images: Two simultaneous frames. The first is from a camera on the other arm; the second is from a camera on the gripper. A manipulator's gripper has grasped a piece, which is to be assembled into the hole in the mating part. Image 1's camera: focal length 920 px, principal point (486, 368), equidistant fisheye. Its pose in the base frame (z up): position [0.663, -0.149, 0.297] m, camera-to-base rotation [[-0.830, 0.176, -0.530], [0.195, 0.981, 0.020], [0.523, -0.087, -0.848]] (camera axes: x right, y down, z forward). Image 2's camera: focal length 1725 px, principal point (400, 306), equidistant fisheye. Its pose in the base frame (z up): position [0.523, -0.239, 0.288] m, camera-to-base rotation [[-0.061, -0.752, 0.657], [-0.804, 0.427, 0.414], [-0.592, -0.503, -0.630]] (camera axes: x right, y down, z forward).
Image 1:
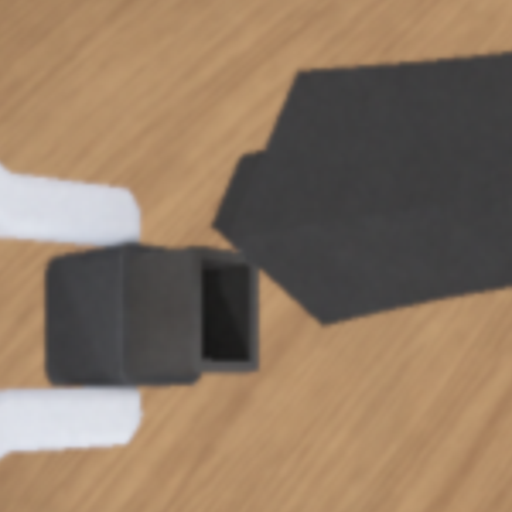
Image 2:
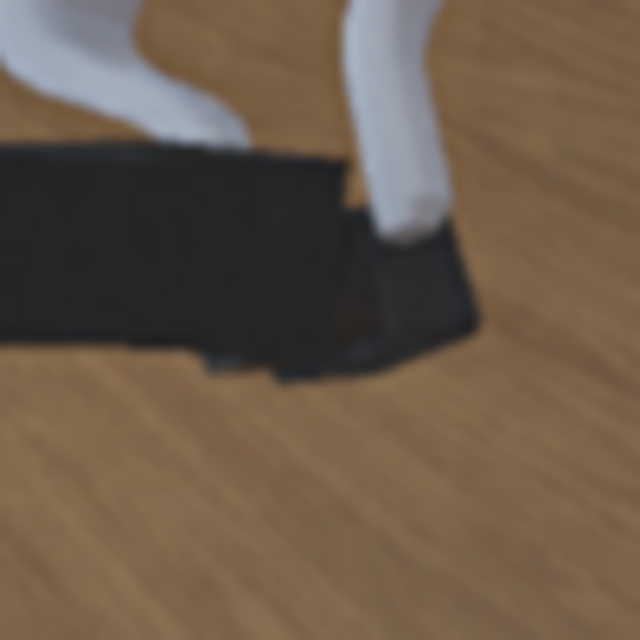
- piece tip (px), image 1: (242, 208)
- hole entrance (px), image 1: (226, 310)
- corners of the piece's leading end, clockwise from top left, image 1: (238, 157), (272, 192), (247, 259), (210, 226)
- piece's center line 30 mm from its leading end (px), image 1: (473, 173)
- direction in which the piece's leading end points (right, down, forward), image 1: [-0.89, 0.02, 0.46]
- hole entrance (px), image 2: (242, 298)
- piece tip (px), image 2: (309, 248)
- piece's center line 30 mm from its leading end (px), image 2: (62, 241)
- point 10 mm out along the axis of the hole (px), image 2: (170, 299)
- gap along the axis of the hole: 3 mm
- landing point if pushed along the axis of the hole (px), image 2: (330, 248)
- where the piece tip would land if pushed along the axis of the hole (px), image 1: (223, 211)
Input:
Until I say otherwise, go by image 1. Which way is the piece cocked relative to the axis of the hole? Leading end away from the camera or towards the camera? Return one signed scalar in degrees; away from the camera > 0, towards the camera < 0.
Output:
1
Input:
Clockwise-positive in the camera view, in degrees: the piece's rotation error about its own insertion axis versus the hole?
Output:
27°
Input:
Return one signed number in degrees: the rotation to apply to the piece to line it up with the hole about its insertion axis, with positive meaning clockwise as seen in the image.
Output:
-27
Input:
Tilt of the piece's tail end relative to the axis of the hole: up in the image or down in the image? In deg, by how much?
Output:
0°
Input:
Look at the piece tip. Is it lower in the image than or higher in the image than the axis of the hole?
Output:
higher
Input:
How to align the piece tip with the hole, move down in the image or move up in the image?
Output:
down
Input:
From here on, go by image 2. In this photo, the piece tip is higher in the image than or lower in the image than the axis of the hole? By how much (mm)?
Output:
higher, 5 mm
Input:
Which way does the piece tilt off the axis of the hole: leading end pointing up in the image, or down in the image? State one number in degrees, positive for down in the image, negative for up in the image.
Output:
1
